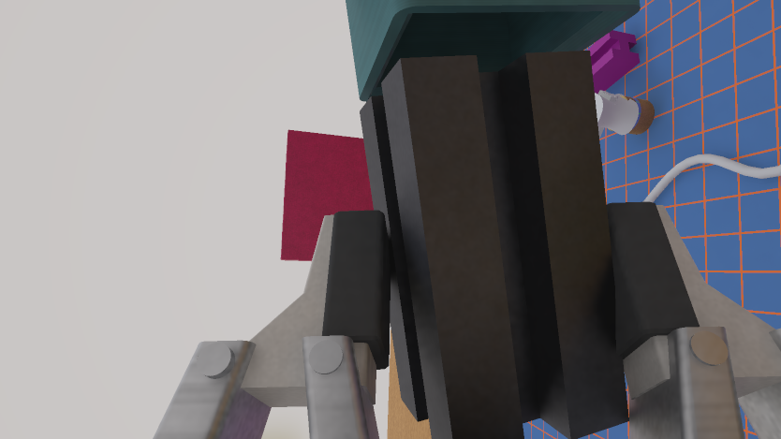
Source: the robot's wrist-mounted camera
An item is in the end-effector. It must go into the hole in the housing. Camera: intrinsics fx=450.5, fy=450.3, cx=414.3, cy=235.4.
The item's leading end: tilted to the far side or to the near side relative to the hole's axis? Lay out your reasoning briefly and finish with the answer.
If it were straight, the item would be seen about 73° from end-on
It's seen about 77° from end-on
Its rear end leans 77 - 73 = 4° to the far side, so its leading end points to the near side
Final answer: near side
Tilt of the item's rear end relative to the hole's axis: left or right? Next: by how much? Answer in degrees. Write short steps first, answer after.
Leading end at [459, 84]
50 mm back along its center line: [495, 363]
If it were straight, that would be at [500, 370]
The difference has a component of 3.9 px left
At about 5.7 px/mm, that's 3.9 / 5.7 = 0.7 mm
Its rear end leans asin(0.7 / 50) = 1° that way, so its leading end points right
Final answer: left, 1°
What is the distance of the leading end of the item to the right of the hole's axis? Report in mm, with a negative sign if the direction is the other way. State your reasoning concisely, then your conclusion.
Leading end at [459, 84], hole at [478, 61]
Gap along the axis ≈ 3.9 mm
Pushed straight in, it lands at [456, 62]
Its miss has a component of 21.7 px left
Scale that way ≈ 5.82 px/mm
Offset = 21.7 / 5.82 = 3.7 mm
Final answer: -3.7
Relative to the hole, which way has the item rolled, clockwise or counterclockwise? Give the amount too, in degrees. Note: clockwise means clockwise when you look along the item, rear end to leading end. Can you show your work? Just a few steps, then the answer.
Across its leading end, its midline runs from [375, 89] to [535, 80]
Matched to the hole, that would run from [375, 90] to [536, 79]
So it's rolled about 2° clockwise
Final answer: clockwise, 2°
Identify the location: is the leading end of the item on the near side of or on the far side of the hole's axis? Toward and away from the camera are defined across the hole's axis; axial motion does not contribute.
near side
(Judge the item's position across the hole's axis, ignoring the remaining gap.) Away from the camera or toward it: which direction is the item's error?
Toward the camera.
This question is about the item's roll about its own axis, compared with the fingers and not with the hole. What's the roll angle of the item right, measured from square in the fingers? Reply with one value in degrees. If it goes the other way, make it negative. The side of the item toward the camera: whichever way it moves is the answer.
19
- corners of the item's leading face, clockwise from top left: [400, 58], [590, 50], [496, 100], [359, 111]
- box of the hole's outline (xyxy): [377, 17, 612, 95]
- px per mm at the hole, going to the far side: 2.0
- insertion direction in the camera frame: [-0.14, -0.99, -0.01]
